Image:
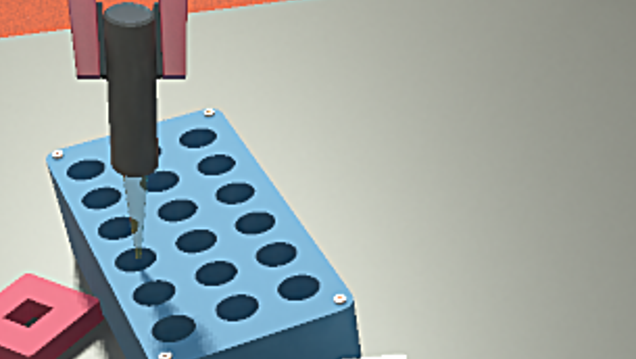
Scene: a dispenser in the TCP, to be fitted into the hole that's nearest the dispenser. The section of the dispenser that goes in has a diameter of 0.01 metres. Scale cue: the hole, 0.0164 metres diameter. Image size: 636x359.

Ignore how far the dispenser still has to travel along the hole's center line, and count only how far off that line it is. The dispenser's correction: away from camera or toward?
Away from the camera.

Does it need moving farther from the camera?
Yes.

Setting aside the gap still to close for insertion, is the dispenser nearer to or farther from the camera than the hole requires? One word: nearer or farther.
nearer

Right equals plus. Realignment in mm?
-1.3 mm

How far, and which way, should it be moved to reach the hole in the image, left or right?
1.3 mm left

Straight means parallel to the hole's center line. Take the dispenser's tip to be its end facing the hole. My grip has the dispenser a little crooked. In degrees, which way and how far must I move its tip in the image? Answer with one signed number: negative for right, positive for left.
-9°

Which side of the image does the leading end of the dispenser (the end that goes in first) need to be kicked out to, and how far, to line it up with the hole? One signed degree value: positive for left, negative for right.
-9°
